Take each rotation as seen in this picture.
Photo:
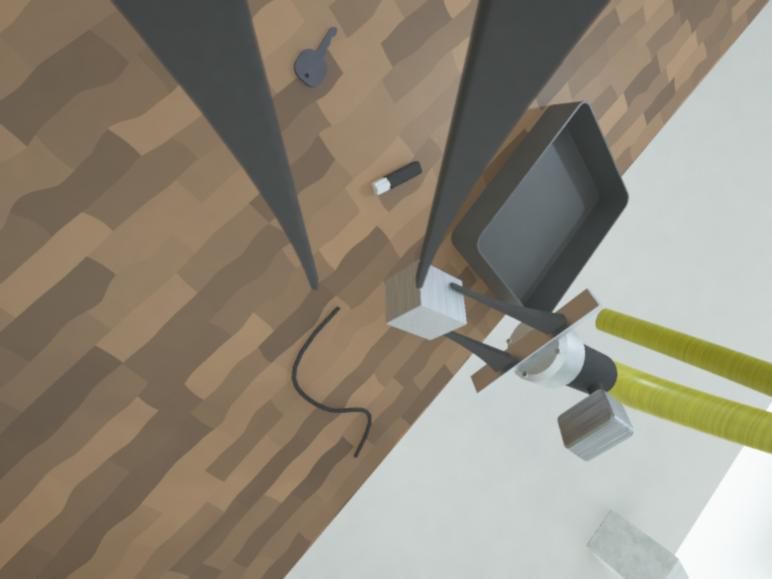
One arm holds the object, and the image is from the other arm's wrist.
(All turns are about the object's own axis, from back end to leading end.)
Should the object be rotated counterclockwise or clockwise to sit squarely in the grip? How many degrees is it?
counterclockwise, 17 deg

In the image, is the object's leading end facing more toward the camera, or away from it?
toward
